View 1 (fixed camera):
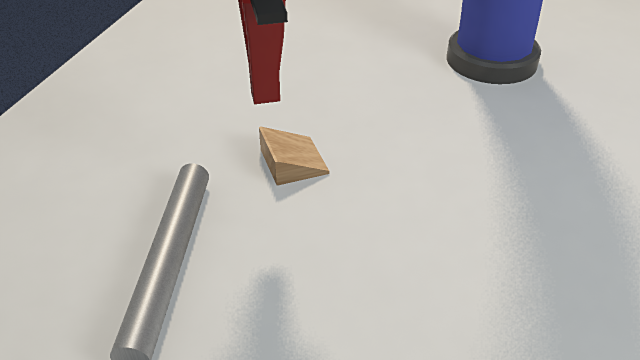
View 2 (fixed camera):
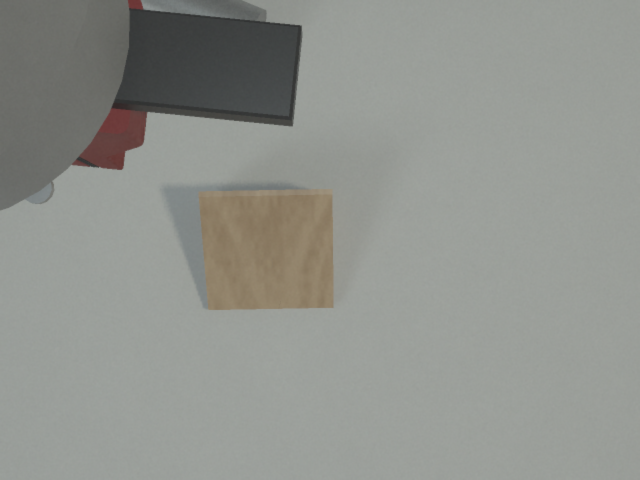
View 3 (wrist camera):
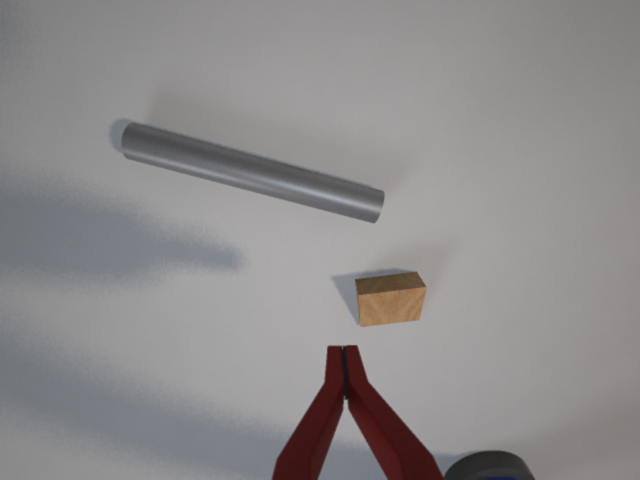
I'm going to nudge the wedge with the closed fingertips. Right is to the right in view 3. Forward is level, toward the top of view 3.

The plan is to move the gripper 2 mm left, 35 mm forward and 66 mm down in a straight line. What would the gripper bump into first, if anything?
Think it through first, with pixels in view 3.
Path of the gripper's tip: (342, 359) to (333, 244)
Height above the table: 92 mm to 26 mm
Nothing is in the way.
Answer: Nothing
